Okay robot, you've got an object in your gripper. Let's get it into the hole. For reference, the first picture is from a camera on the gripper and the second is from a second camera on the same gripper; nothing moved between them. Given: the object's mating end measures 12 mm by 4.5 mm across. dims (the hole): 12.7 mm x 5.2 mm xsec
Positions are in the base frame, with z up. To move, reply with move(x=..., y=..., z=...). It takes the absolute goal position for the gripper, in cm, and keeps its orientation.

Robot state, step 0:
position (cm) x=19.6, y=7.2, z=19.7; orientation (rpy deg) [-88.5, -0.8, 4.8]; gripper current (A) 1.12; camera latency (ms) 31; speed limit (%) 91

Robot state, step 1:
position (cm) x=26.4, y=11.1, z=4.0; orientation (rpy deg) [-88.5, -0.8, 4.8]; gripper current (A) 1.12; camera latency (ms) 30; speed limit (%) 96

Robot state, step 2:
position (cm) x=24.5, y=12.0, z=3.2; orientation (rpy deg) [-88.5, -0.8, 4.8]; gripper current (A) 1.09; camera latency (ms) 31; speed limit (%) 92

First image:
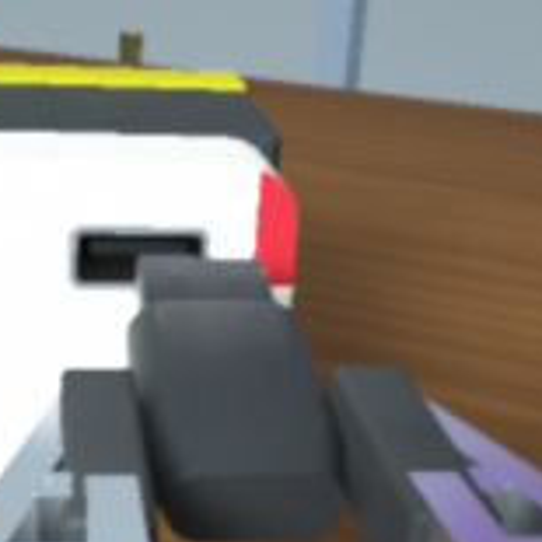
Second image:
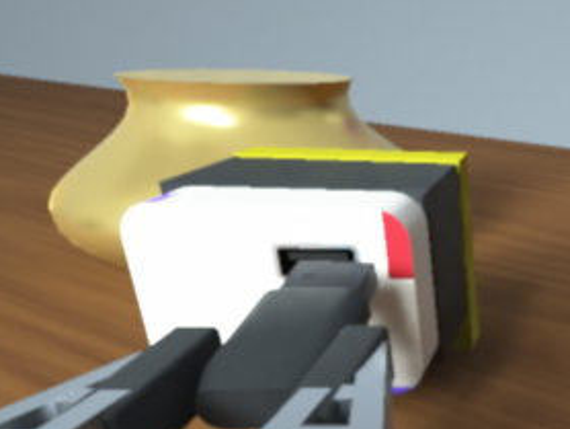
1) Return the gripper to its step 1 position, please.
move(x=26.4, y=11.1, z=4.0)
